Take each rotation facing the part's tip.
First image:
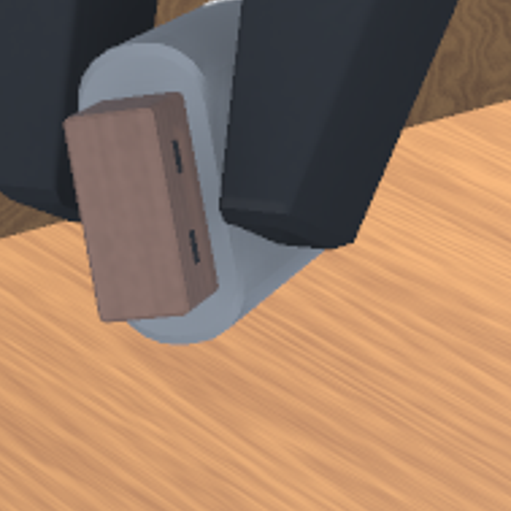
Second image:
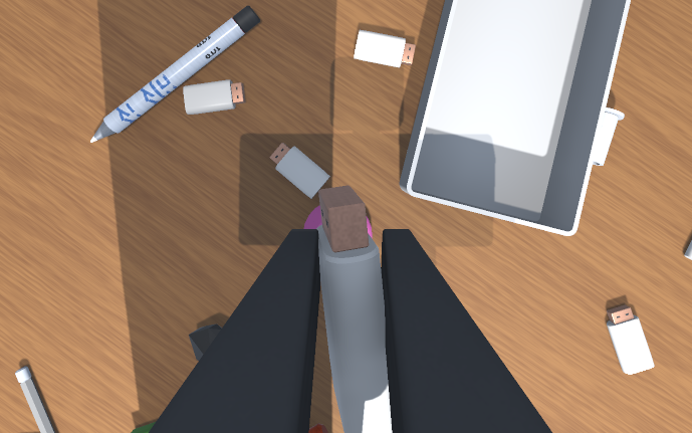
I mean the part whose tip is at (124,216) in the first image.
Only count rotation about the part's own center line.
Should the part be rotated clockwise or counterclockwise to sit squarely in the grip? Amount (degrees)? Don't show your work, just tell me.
Clockwise, 11 deg
